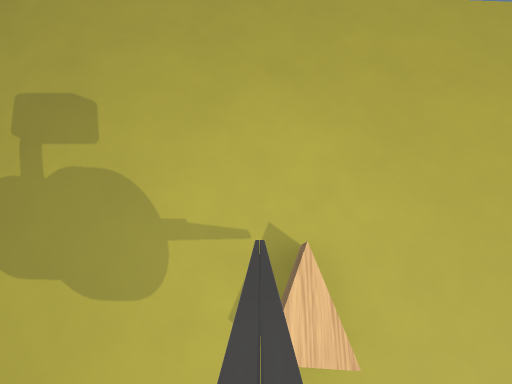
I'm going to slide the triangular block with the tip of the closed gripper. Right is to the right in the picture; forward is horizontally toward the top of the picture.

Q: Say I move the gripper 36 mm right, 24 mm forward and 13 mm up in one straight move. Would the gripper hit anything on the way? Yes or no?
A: No

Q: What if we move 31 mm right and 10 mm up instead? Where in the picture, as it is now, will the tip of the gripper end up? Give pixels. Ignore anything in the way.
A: (304, 240)

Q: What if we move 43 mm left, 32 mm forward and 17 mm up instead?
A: (200, 194)

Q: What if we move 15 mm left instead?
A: (239, 242)
